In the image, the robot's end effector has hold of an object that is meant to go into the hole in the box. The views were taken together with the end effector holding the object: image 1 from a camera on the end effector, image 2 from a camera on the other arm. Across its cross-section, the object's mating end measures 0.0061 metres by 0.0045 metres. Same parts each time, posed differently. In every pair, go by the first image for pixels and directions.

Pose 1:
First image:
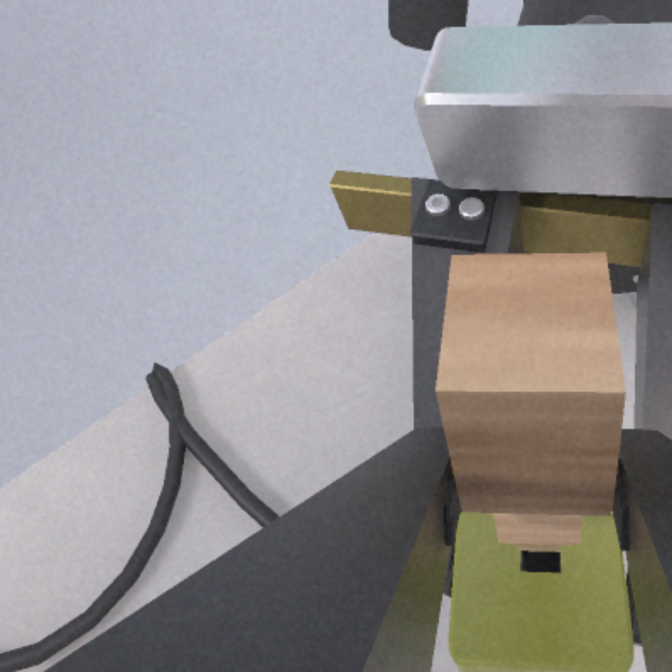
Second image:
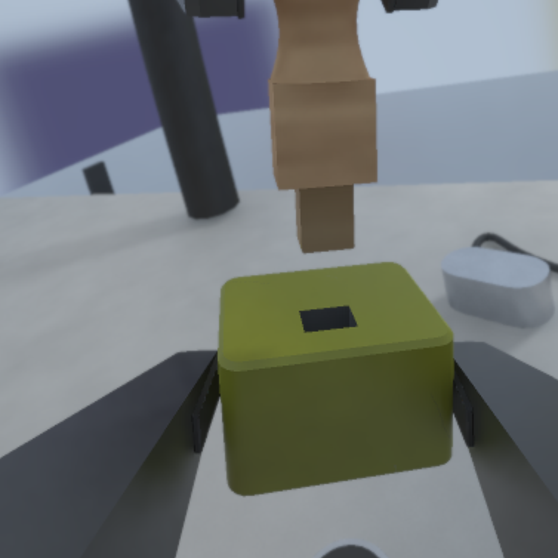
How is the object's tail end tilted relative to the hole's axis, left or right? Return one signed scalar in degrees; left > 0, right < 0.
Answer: 0
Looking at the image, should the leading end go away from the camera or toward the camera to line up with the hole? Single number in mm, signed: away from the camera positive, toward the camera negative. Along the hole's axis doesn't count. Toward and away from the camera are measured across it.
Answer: 0.0
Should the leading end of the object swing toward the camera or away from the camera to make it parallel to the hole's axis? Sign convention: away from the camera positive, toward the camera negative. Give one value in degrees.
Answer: 0
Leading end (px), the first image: [539, 534]
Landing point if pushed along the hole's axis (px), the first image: [540, 554]
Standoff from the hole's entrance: 9.6 mm

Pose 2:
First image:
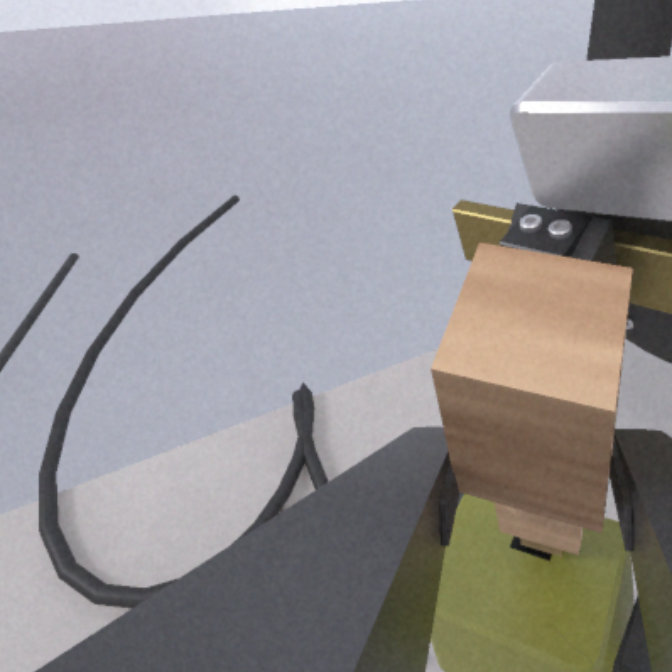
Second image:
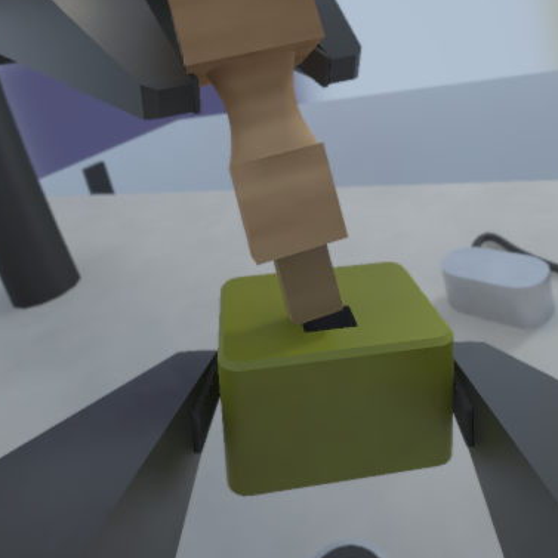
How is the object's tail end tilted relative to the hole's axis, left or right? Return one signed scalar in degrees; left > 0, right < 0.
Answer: -2
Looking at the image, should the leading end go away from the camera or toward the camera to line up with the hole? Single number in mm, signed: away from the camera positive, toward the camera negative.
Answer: 0.4
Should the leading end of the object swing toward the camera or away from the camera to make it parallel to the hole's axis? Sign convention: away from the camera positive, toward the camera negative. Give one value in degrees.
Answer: -18
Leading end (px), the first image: [544, 534]
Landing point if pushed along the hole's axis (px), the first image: [545, 539]
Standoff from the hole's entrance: 1.2 mm

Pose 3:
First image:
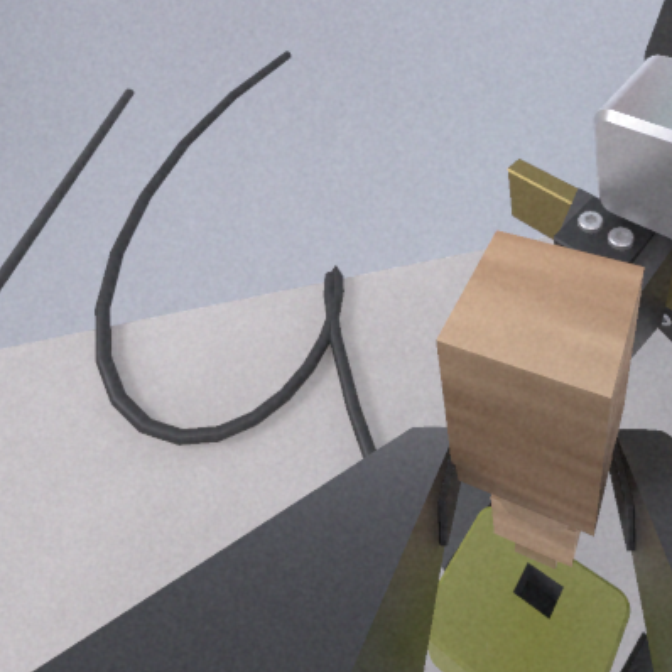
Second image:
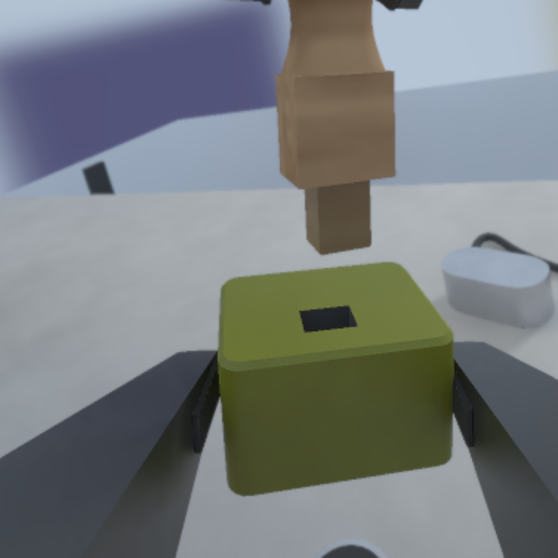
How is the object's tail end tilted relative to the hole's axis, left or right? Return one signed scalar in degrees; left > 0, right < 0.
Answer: 1
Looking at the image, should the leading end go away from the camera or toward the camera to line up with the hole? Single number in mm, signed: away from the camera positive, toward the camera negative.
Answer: -2.5
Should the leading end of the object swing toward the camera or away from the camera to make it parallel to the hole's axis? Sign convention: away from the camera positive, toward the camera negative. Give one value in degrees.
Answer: -1
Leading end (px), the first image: [539, 544]
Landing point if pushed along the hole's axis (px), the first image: [538, 570]
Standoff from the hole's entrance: 10.4 mm

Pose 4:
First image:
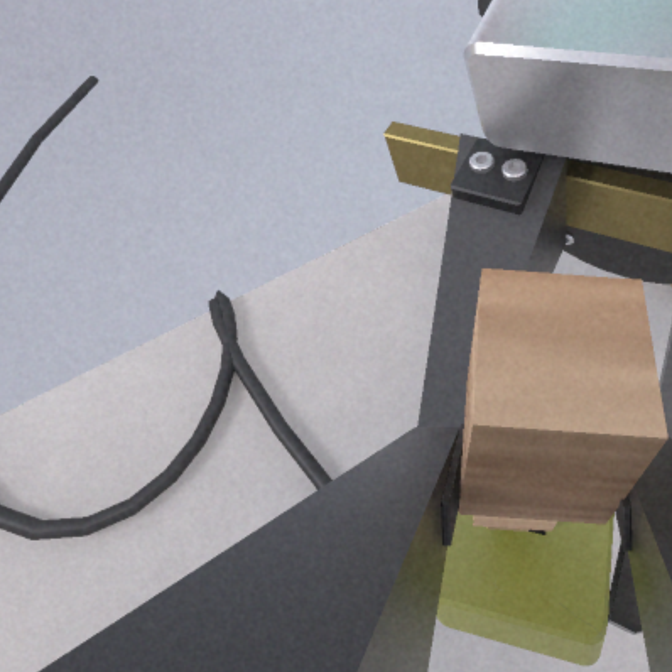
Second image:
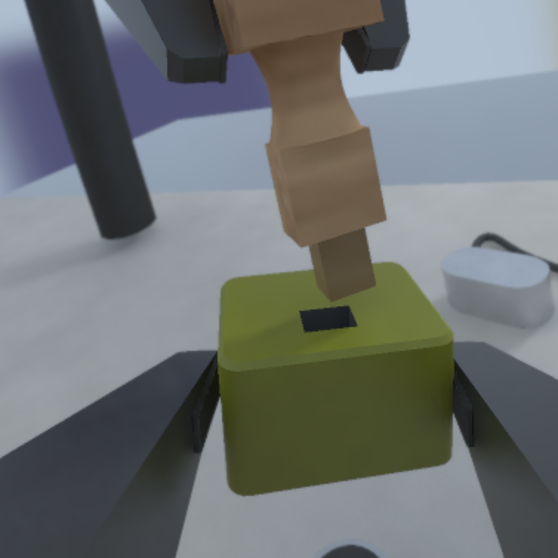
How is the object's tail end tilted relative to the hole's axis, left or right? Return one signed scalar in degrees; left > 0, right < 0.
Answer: -7
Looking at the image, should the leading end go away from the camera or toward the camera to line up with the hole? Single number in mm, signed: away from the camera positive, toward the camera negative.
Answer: 0.6
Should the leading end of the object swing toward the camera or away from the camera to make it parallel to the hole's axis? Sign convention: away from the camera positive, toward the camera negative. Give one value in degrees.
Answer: -6
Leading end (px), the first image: [507, 513]
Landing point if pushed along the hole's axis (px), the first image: [508, 520]
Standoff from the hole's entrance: 2.9 mm
